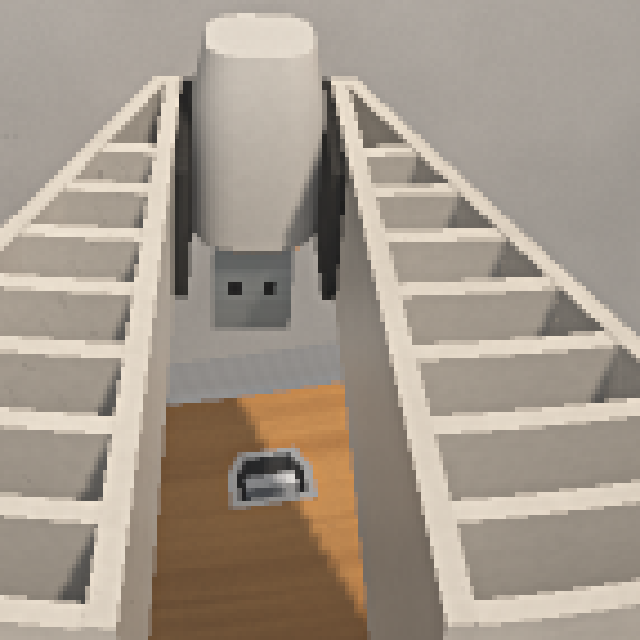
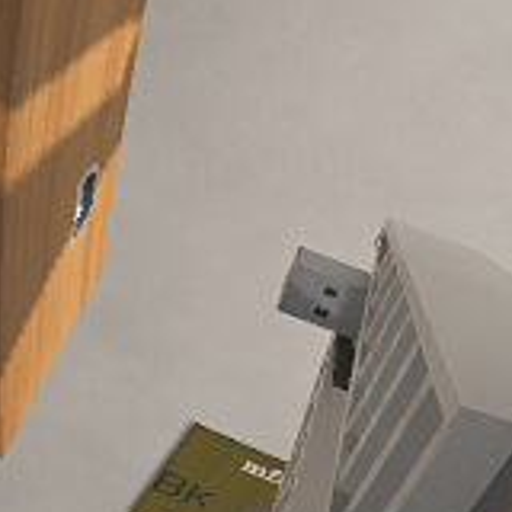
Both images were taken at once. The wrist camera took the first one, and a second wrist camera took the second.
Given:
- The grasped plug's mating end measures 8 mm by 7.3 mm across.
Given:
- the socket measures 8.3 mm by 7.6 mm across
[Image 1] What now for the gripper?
Swing the grasped plug's back end 7 deg to the left and 3 deg further from the camera, pivoting on its tip. Turn it 5 deg anticlockwise, as seen from its back end. Shift the grasped plug 3.6 mm further from the camera. Then slide it straight in.
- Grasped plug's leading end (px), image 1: (250, 309)
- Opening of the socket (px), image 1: (270, 476)
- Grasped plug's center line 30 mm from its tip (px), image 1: (259, 65)
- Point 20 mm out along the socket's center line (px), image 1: (256, 361)
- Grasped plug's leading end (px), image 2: (289, 273)
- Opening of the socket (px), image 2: (85, 200)
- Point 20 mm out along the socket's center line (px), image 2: (218, 240)
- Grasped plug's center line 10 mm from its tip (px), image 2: (356, 299)
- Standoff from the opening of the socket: 30.6 mm
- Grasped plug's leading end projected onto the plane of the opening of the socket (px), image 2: (76, 212)
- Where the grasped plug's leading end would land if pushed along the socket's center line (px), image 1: (272, 496)

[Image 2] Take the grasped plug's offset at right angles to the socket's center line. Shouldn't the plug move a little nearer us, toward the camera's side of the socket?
No

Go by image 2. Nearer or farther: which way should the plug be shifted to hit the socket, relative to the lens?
Farther
